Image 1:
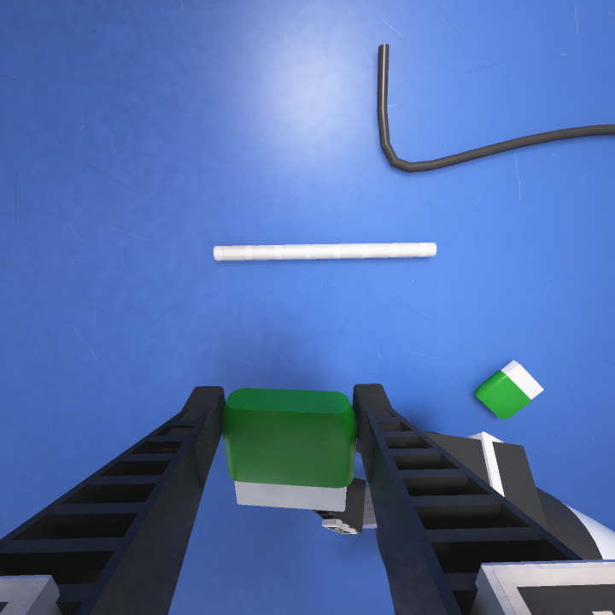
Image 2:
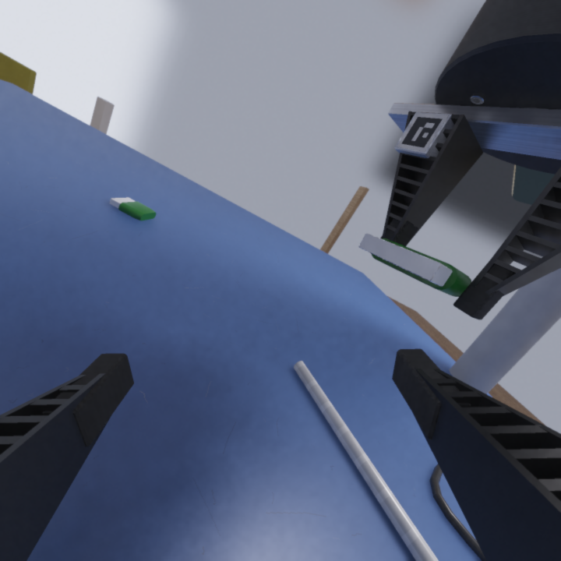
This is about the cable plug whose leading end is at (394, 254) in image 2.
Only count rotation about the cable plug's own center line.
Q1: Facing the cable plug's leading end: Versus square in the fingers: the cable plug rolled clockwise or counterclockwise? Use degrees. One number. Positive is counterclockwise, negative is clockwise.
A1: 5
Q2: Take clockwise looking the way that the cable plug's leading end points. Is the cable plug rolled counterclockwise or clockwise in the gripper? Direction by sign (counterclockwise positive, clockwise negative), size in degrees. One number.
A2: -5
